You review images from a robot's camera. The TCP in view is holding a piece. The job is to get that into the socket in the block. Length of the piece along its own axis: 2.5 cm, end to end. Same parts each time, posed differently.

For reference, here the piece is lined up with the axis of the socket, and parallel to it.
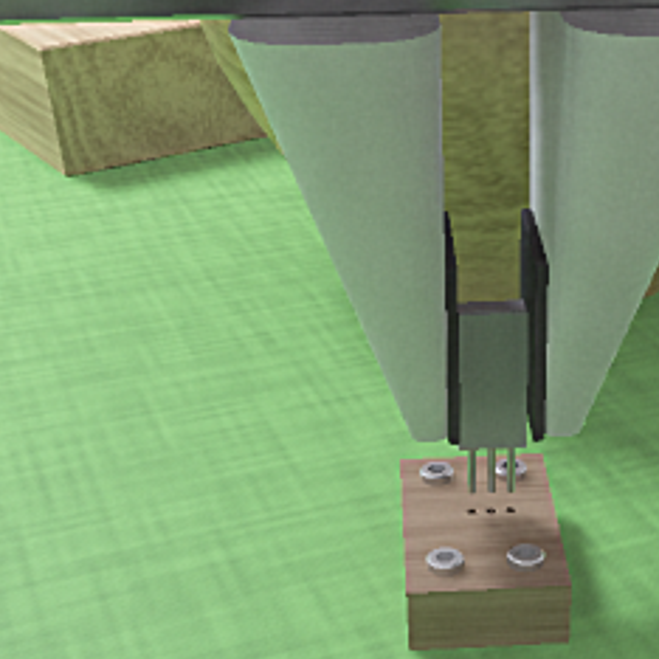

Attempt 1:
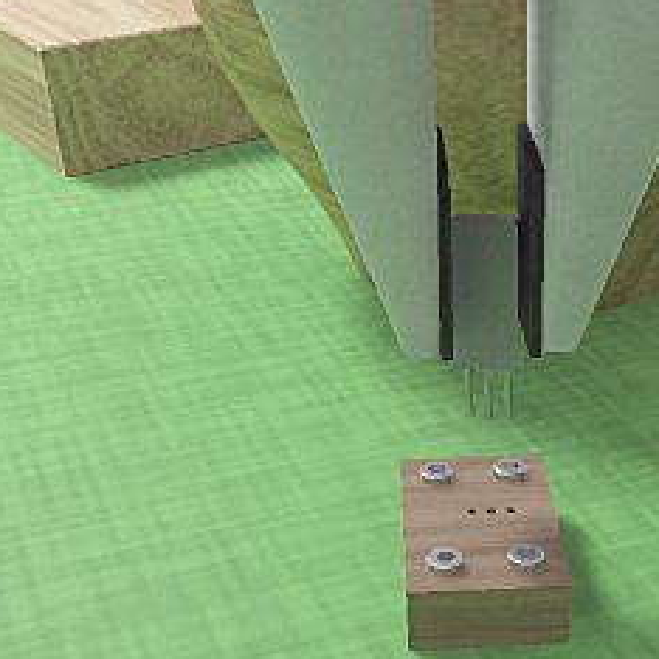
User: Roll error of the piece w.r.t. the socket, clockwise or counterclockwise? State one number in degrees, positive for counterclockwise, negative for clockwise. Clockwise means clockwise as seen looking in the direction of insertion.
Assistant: -14.2

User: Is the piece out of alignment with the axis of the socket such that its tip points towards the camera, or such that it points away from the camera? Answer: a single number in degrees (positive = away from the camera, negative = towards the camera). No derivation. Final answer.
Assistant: -4.4

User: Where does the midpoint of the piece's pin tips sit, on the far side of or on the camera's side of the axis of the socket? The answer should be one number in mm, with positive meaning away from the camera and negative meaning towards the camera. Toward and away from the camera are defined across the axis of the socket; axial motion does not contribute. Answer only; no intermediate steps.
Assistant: 4

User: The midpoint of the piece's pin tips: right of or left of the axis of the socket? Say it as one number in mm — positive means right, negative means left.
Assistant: 0

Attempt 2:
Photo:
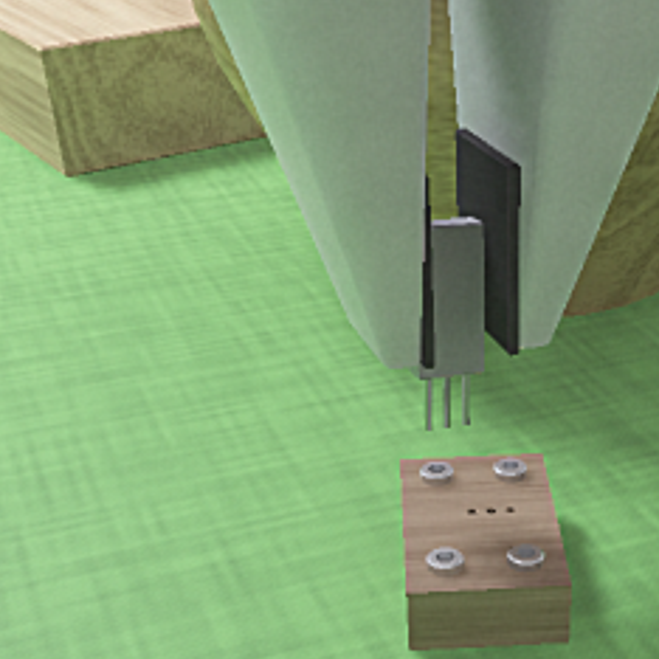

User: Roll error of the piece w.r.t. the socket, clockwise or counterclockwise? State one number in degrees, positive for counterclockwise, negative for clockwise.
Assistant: 18.1

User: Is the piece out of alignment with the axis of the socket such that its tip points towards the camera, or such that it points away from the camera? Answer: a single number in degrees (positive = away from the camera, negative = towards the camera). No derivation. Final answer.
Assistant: -8.1

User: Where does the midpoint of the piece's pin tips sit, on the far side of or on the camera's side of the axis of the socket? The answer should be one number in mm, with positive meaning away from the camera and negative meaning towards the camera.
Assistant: 2

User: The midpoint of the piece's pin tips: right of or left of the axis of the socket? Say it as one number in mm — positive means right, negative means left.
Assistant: -6

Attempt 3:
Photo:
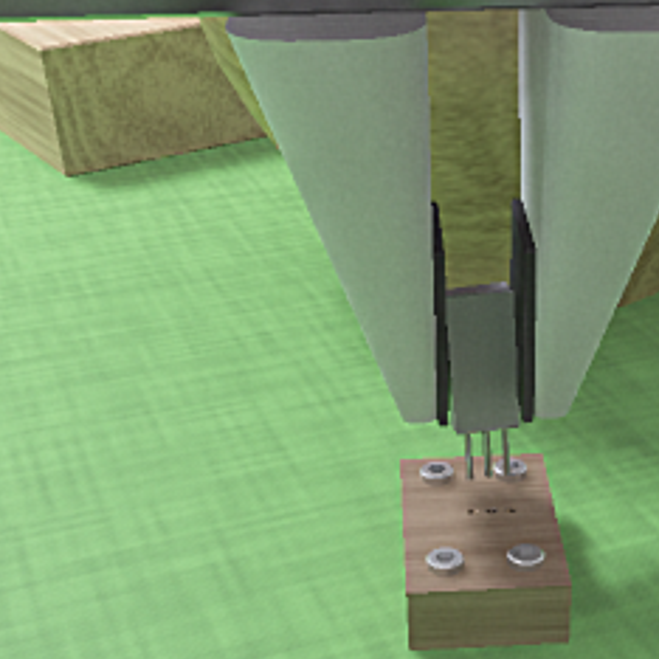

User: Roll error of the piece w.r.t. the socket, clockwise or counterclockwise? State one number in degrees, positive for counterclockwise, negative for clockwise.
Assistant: 7.4

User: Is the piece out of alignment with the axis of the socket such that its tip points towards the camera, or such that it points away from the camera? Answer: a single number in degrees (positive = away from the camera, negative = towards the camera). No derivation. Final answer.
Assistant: -6.2

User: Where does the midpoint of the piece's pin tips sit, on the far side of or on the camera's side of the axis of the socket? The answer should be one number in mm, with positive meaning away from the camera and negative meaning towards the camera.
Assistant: 6

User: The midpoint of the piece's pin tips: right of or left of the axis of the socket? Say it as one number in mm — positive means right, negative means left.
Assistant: 0

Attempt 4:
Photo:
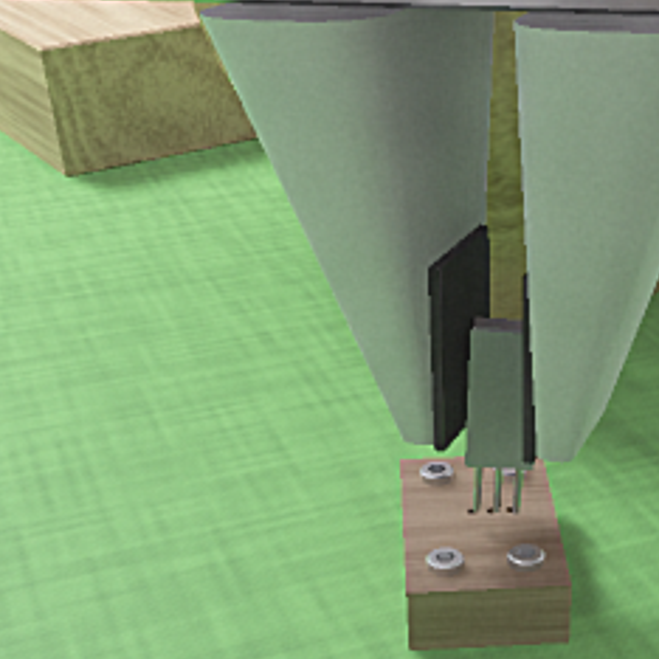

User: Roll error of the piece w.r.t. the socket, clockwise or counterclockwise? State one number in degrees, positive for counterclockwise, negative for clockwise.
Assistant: -5.9

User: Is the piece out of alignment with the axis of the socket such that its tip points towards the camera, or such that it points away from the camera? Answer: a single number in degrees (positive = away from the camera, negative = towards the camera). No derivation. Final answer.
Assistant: -0.4

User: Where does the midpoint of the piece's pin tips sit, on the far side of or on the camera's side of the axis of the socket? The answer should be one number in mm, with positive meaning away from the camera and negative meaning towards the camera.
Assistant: -4

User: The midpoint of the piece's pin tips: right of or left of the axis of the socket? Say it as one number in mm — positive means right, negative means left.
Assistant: 1

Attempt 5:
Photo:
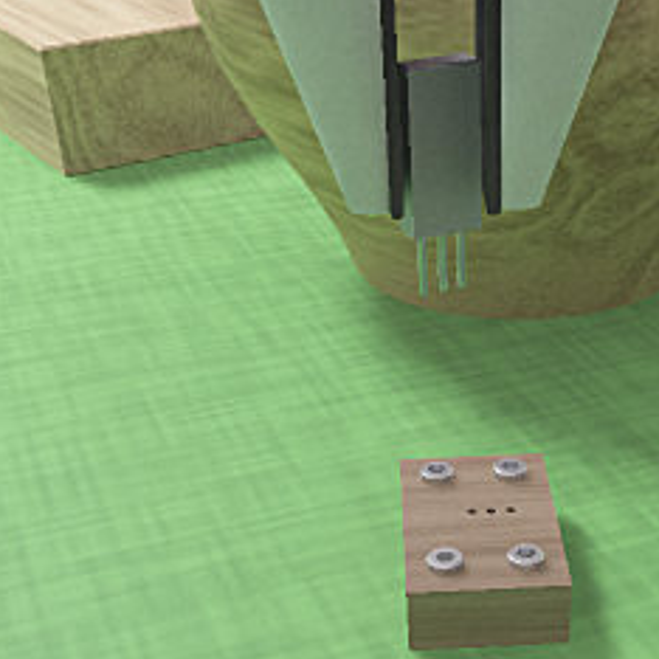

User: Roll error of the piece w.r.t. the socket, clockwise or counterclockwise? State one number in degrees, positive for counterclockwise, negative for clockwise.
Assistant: 23.2

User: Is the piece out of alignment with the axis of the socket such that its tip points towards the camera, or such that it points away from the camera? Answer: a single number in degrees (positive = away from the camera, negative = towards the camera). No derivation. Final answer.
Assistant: 0.0

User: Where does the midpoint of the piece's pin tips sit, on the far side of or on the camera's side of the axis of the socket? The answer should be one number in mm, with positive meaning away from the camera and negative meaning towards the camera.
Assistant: 1

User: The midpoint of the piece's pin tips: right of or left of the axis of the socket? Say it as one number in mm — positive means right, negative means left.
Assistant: -6

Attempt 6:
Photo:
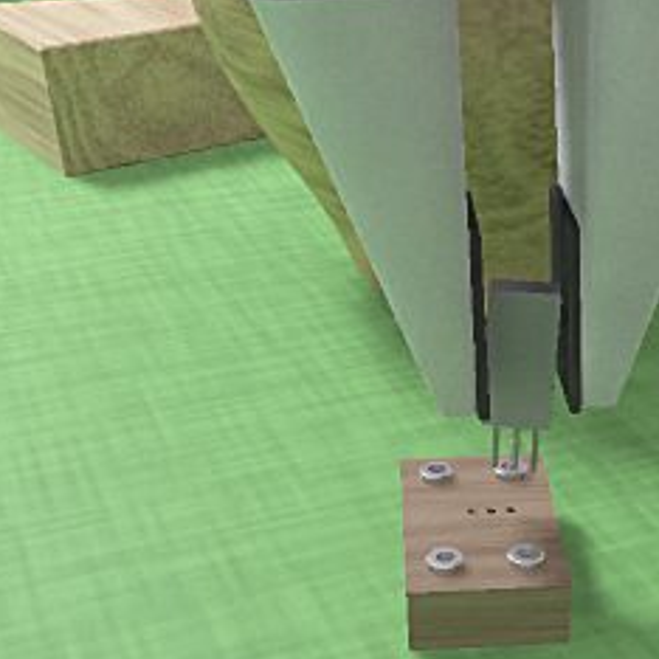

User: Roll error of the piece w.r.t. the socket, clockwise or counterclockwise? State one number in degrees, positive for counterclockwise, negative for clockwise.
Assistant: -9.9

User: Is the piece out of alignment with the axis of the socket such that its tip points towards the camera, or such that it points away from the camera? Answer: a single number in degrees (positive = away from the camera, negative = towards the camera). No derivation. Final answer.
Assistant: 3.6

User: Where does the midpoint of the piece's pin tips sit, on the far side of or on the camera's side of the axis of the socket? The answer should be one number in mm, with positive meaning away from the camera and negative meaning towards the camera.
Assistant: 1

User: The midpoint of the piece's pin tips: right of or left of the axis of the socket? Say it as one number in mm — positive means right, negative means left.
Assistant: 3

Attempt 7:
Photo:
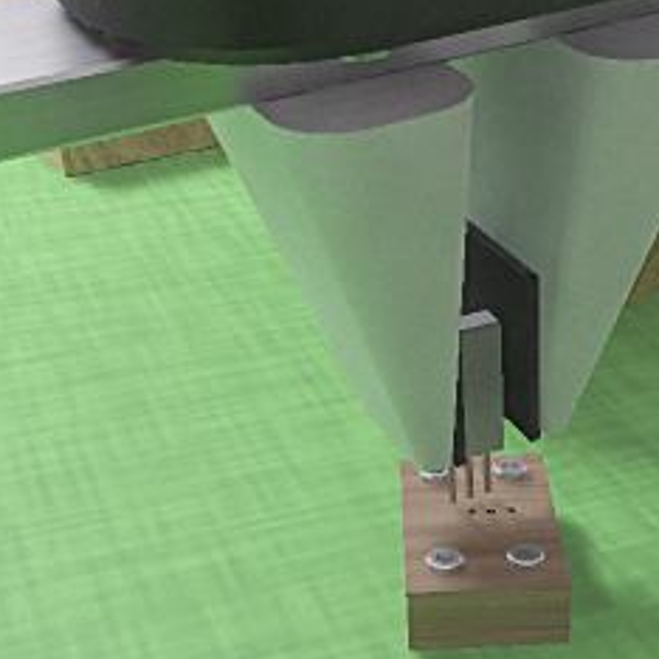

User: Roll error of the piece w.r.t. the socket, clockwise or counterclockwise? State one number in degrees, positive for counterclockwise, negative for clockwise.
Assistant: 19.4

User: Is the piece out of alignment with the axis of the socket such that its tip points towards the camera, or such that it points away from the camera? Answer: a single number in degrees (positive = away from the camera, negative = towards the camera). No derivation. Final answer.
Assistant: 5.2

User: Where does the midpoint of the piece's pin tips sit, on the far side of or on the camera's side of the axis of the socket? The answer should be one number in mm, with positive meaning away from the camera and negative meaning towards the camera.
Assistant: 2

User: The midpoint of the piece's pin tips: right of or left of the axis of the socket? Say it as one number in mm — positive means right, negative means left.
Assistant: -3
